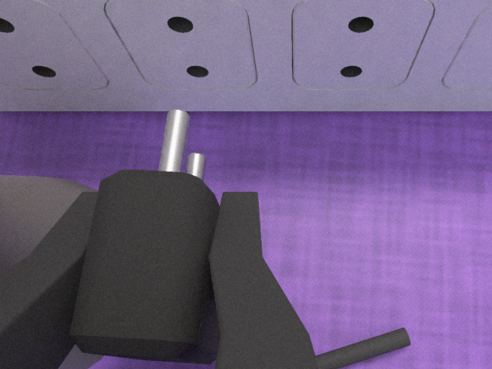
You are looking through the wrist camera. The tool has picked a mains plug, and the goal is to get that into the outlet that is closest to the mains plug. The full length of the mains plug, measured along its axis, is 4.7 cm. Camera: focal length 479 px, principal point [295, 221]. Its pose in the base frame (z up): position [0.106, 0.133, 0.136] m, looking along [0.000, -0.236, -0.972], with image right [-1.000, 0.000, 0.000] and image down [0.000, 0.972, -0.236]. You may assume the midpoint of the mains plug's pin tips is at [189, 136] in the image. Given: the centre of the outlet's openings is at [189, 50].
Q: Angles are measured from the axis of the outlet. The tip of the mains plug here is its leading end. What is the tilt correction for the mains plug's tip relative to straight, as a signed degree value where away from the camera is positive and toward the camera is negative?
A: -4°
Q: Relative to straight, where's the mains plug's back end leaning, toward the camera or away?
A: It's leaning toward the camera.
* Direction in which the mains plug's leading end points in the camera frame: [0.06, -0.95, 0.31]
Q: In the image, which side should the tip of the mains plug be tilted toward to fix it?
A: Left
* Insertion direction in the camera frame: [0.00, -0.97, 0.24]
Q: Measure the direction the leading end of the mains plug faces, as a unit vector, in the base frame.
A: [-0.06, -1.00, -0.08]
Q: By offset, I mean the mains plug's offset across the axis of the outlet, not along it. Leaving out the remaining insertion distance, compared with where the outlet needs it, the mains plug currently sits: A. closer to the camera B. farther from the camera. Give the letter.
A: A
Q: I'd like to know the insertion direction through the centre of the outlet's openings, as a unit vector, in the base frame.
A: [0.00, -1.00, 0.00]
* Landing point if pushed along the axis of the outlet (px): [194, 39]
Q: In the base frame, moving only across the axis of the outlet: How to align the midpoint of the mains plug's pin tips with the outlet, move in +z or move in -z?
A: -z
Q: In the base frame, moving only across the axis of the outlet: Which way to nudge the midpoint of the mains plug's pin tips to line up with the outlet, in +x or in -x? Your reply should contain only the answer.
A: +x
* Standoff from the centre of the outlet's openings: 24 mm
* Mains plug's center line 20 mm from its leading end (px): [176, 223]
